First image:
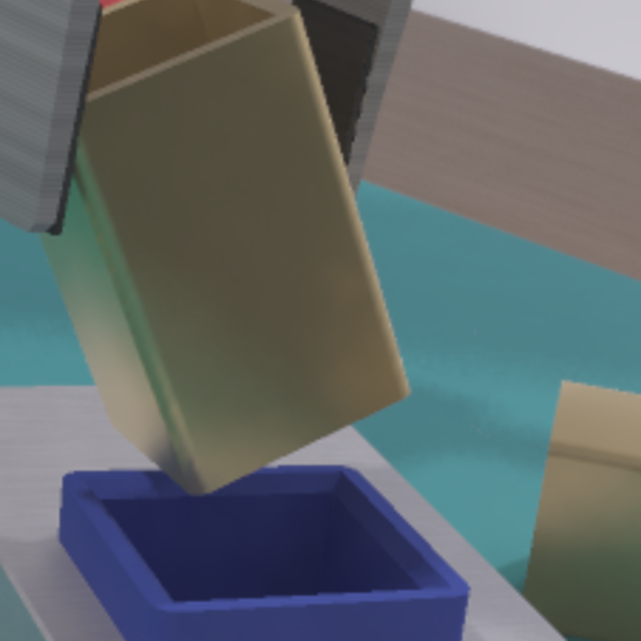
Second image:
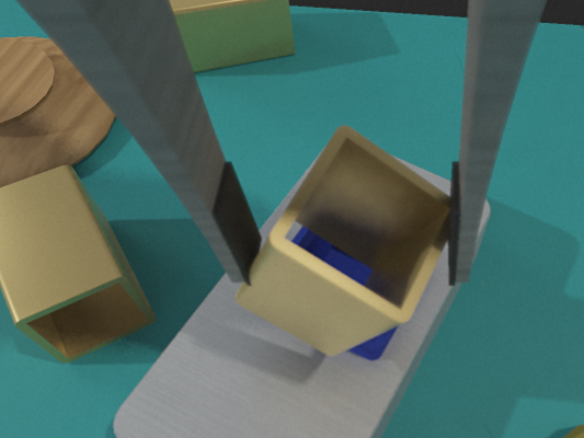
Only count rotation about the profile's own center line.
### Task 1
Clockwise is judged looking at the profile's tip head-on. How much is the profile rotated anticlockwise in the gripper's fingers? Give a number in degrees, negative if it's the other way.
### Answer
26
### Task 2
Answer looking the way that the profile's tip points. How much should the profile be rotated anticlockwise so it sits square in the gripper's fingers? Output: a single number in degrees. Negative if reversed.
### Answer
26
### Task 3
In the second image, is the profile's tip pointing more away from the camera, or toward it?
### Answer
Away
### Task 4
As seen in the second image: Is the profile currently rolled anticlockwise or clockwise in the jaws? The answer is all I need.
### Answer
Clockwise
